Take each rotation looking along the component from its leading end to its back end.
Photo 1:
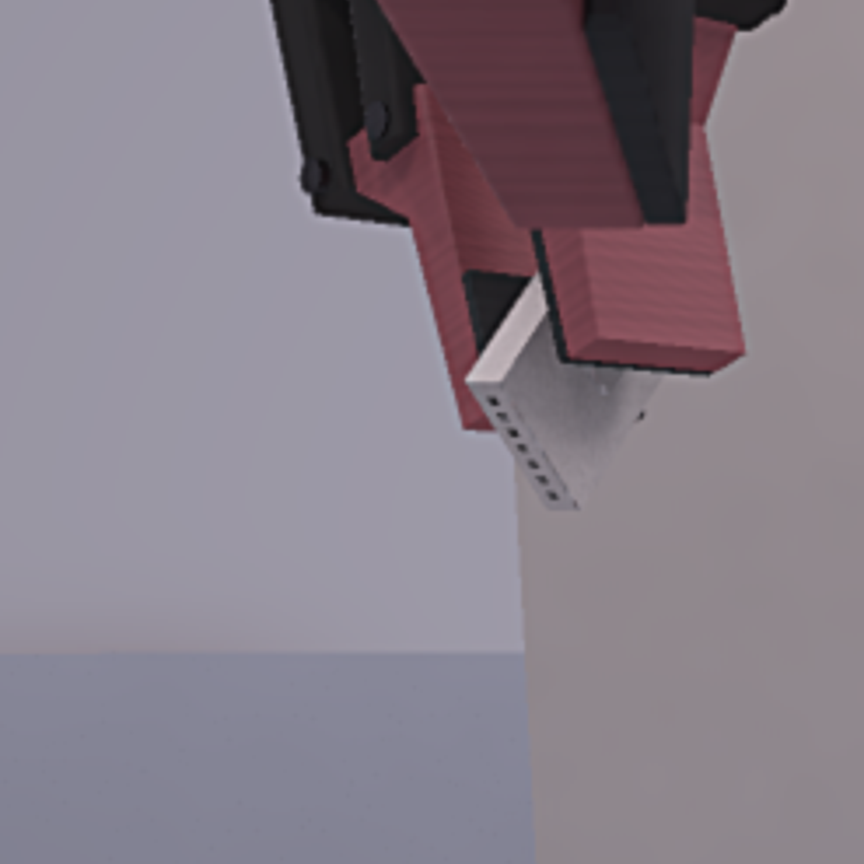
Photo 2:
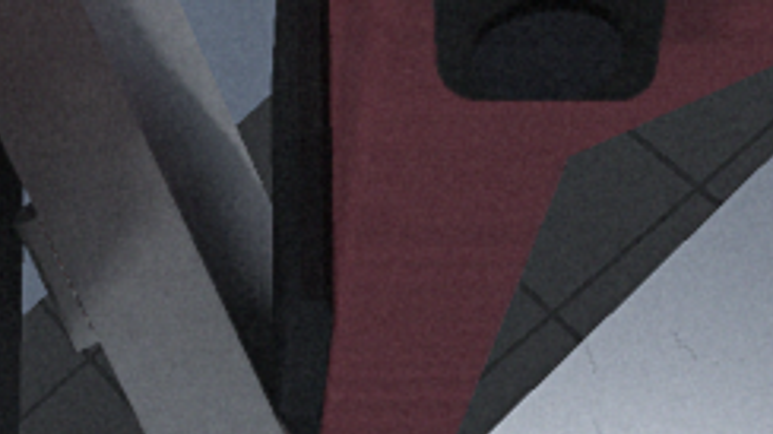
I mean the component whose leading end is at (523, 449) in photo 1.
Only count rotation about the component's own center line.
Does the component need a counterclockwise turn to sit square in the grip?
yes
